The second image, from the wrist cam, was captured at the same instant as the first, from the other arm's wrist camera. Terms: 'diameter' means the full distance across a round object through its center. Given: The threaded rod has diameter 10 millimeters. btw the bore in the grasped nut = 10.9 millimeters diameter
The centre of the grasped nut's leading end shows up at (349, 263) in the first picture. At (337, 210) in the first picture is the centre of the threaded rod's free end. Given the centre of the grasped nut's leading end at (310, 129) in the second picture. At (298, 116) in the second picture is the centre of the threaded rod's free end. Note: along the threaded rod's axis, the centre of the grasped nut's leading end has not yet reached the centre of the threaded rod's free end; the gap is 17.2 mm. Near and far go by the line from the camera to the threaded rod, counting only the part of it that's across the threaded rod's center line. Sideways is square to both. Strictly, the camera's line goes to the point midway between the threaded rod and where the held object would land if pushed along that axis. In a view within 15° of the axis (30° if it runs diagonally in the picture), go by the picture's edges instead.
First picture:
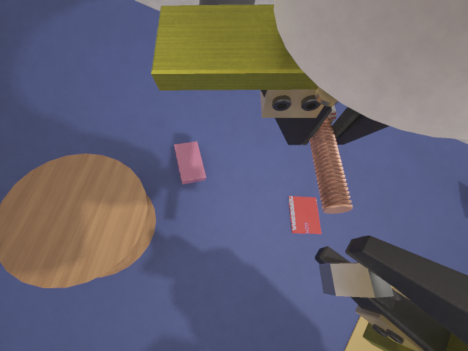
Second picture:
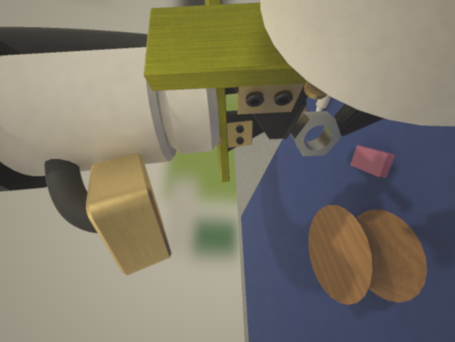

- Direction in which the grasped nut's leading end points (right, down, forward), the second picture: [-0.01, -0.57, 0.82]
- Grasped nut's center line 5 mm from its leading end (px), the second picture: (314, 134)
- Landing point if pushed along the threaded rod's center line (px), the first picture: (337, 210)
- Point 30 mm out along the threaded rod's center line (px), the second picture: (322, 143)
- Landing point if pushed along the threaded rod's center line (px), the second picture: (298, 115)
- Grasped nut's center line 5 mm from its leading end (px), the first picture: (353, 281)
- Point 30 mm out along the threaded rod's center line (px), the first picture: (359, 311)
